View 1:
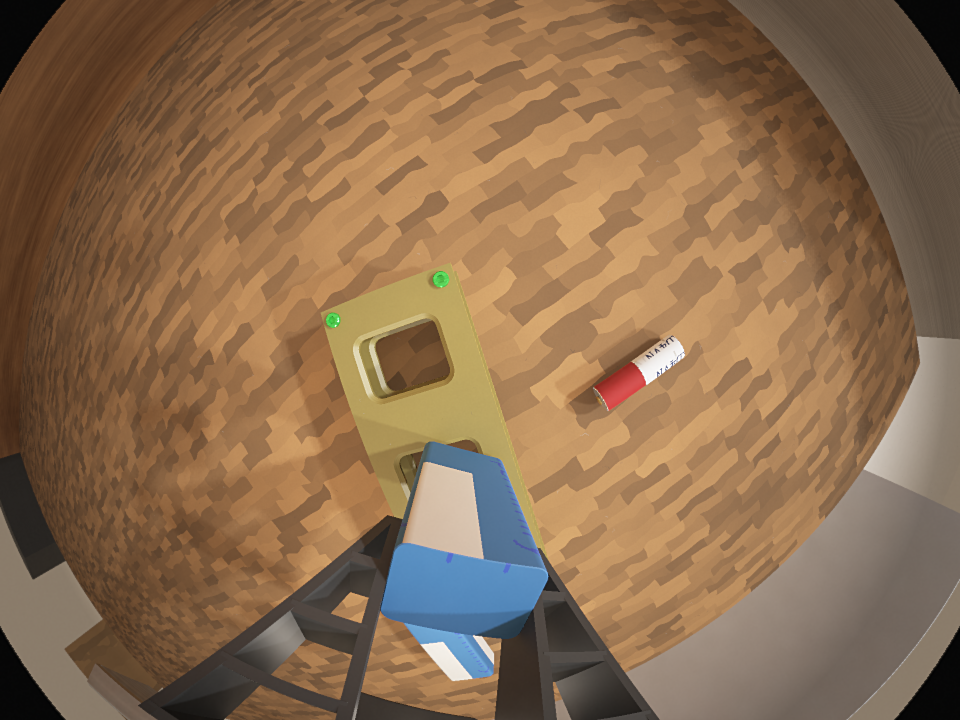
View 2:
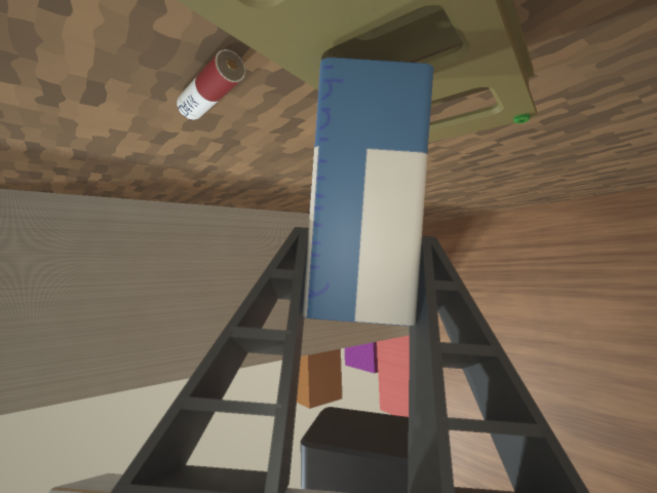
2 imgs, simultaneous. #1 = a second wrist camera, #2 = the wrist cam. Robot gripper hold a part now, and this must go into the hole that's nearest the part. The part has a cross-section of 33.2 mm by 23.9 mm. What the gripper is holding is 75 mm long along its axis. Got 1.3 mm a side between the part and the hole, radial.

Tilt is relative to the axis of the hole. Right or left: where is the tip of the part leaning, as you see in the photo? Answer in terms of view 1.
left
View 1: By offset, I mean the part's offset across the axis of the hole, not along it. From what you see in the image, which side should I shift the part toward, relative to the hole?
The left
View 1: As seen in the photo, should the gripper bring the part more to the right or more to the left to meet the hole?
It should bring it more to the left.
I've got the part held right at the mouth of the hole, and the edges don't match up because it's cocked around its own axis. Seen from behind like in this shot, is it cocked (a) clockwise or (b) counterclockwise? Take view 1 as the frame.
a
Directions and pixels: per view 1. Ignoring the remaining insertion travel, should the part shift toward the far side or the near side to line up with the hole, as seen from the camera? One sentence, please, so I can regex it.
It should shift toward the far side.
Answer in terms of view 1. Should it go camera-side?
No.
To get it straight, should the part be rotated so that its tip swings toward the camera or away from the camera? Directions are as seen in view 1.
Toward the camera
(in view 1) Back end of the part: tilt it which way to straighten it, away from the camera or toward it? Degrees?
Away from the camera, 4°
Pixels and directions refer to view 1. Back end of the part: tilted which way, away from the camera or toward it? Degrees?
Toward the camera, 4°
